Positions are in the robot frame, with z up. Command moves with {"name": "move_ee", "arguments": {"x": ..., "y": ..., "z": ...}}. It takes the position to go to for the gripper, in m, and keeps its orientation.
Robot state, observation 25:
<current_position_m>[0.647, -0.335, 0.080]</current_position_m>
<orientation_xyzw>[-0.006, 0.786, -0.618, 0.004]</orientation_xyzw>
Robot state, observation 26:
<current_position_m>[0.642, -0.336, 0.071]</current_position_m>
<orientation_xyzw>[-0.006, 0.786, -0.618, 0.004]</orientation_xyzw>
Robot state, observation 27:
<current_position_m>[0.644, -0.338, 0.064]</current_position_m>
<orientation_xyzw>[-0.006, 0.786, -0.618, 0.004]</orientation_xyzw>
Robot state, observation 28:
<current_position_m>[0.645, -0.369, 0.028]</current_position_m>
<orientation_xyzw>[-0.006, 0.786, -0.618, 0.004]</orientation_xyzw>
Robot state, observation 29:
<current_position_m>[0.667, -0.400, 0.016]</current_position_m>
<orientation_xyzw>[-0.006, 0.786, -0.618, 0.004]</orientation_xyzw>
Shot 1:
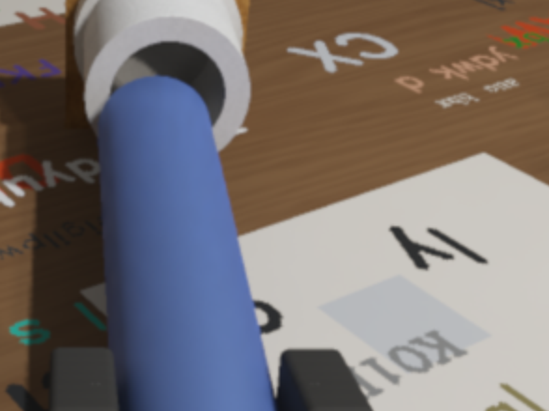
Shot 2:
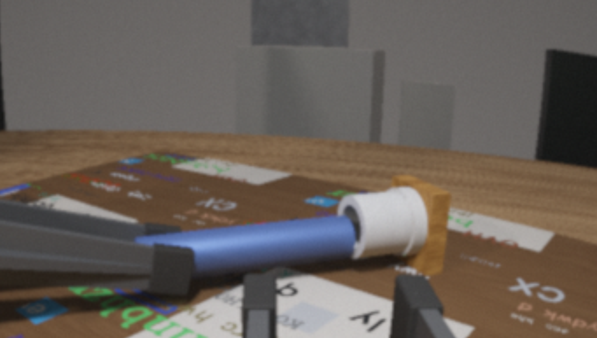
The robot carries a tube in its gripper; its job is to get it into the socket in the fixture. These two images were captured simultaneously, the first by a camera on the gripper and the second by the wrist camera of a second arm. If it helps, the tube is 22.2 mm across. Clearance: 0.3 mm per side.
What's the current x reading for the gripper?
0.667 m
